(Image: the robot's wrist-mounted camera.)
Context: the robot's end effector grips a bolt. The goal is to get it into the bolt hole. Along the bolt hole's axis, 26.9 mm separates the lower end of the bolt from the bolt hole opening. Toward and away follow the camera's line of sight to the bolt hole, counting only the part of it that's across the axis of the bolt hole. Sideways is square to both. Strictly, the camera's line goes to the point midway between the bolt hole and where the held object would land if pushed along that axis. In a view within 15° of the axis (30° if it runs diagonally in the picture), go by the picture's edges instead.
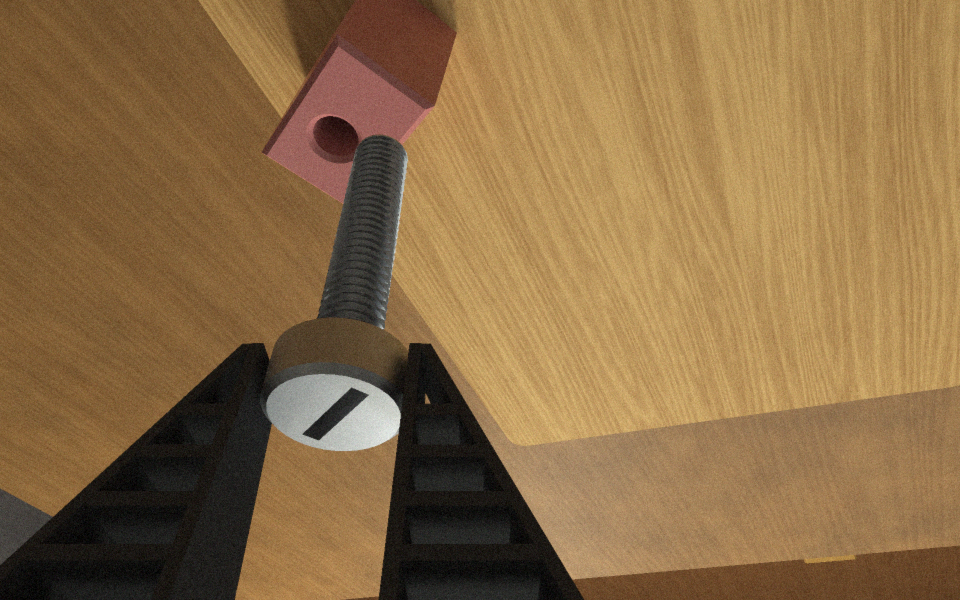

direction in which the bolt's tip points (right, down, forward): [0.00, -0.71, 0.70]
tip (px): (381, 155)
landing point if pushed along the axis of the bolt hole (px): (404, 95)
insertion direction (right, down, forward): [0.11, -0.72, 0.69]
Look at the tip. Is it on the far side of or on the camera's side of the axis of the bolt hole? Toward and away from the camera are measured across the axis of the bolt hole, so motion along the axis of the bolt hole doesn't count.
camera's side
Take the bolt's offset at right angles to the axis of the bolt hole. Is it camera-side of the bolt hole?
Yes.
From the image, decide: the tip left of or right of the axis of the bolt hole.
right
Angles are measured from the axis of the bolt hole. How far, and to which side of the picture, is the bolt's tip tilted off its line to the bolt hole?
5° to the left
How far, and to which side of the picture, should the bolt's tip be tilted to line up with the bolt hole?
5° to the right
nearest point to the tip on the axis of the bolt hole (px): (305, 200)
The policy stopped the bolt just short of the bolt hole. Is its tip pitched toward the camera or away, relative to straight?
Its tip is pitched away from the camera.
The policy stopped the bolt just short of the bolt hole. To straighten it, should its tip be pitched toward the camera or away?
Its tip should be pitched toward the camera.
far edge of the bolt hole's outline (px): (327, 156)
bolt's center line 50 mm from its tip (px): (352, 316)
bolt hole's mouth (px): (334, 139)
